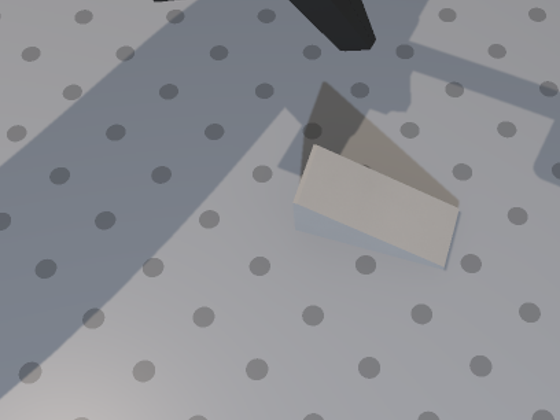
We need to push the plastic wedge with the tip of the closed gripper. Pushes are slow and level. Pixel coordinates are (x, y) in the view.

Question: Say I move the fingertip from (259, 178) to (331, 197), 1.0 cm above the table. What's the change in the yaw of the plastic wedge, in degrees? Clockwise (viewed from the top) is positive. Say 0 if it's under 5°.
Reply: 0
